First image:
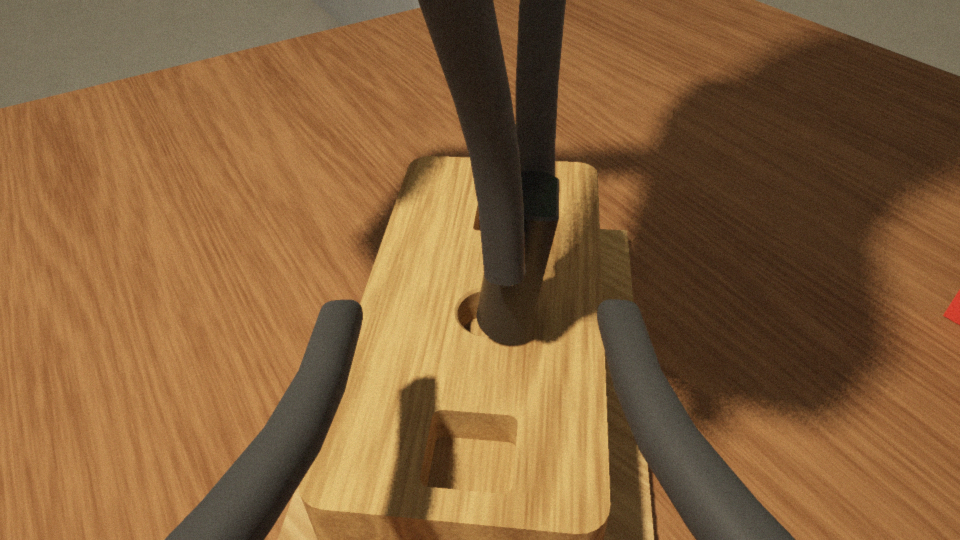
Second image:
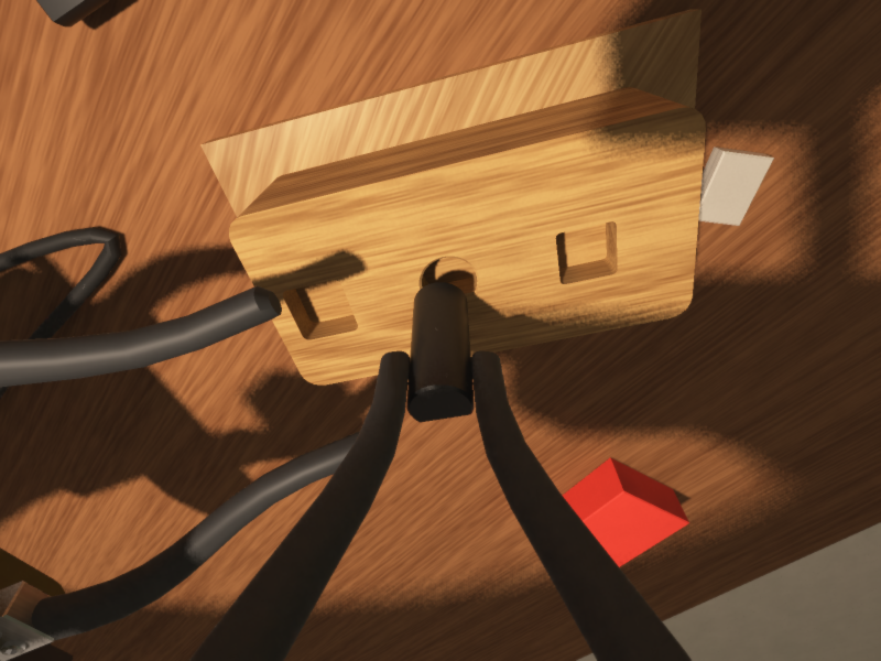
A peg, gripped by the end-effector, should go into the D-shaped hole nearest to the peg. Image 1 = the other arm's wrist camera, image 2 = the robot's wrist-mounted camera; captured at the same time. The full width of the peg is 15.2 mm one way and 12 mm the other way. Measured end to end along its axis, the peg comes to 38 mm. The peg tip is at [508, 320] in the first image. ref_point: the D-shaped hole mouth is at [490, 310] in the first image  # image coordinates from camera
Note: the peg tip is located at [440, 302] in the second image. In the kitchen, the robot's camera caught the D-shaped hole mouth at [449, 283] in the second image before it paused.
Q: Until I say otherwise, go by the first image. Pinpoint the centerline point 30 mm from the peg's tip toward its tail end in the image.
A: [530, 223]
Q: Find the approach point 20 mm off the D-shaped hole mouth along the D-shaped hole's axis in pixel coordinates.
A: [488, 246]
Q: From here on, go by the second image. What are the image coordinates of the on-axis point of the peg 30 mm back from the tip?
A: [440, 382]
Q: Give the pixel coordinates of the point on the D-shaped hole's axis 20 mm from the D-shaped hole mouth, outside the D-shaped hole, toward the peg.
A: [451, 322]
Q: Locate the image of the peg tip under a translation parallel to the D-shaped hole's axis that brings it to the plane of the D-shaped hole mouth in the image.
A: [440, 300]
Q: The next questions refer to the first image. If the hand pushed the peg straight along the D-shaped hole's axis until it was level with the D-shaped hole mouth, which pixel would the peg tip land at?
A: [508, 323]
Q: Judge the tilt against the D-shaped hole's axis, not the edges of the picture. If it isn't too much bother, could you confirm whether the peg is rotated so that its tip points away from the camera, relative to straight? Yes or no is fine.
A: Yes
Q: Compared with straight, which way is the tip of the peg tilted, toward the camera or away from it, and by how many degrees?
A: Away from the camera, 3.2°
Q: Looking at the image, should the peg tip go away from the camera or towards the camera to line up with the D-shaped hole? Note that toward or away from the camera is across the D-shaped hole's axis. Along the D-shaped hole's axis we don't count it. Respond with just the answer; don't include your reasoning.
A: Away
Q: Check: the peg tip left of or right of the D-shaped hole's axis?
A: Right
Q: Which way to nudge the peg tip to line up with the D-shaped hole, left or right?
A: Left
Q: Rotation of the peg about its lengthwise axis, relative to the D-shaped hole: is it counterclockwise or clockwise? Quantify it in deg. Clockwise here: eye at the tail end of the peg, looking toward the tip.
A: Counterclockwise, 1.0°
